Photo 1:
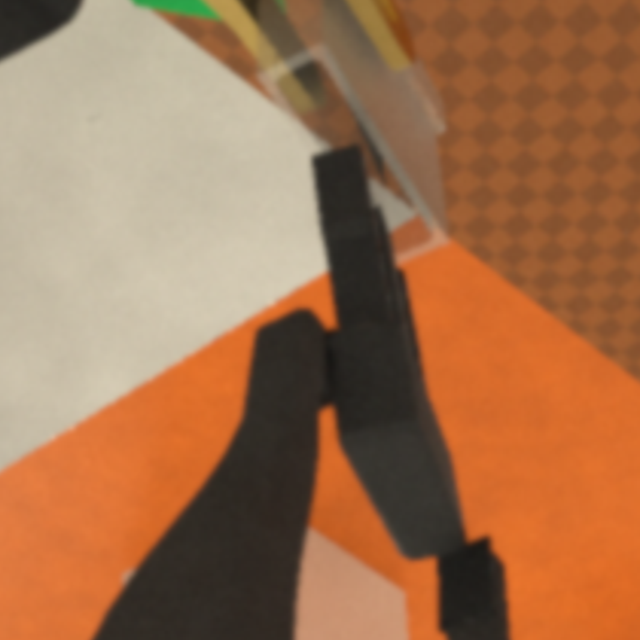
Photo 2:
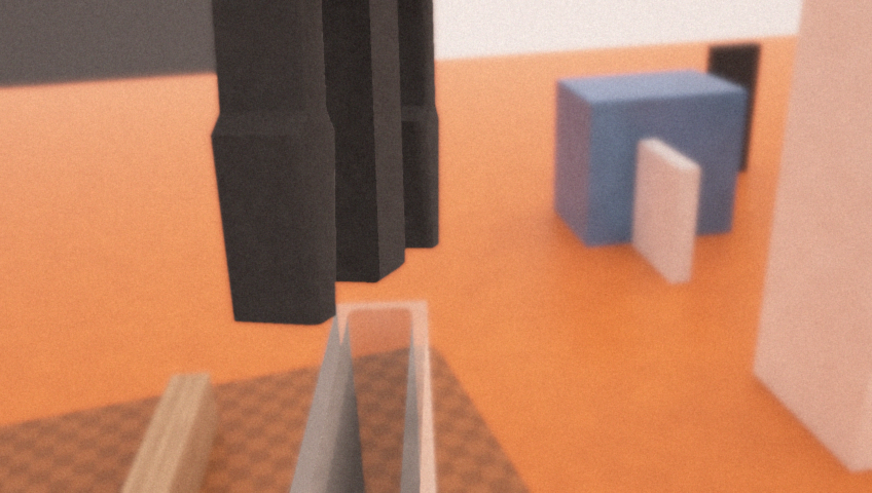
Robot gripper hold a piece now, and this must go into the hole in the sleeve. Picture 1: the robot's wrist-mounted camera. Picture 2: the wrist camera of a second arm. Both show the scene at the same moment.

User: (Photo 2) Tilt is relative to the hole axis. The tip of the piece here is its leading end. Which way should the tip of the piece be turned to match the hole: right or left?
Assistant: Right
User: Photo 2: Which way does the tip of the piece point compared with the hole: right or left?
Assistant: Left
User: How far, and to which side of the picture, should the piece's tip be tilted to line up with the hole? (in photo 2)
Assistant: 2° to the right
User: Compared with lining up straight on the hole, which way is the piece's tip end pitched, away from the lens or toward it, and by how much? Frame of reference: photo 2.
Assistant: Toward the lens, 13°
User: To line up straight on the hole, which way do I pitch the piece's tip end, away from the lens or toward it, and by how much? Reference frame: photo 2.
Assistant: Away from the lens, 13°
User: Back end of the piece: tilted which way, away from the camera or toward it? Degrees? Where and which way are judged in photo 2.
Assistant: Away from the camera, 13°
